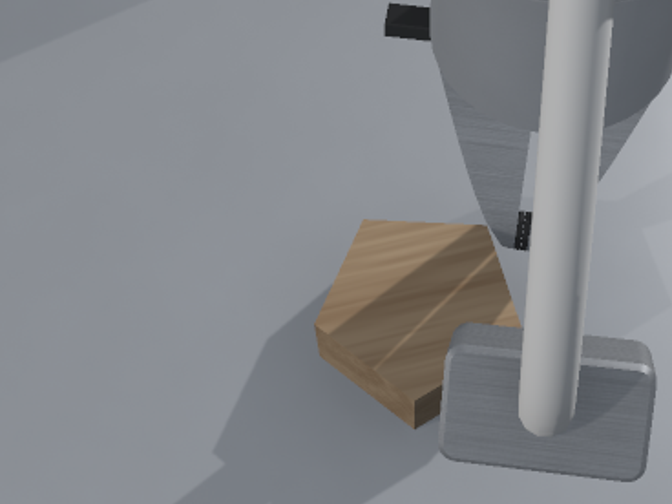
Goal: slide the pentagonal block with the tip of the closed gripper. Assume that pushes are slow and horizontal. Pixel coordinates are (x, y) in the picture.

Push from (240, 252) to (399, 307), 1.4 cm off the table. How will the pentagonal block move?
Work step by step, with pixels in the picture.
In the picture, it goes mostly right.
The center of mass is at (420, 315).
The push's line passes through the center of mass.
Pushing right, through the center of mass, slides it with almost no turn.
Answer: It slides along with almost no turn.
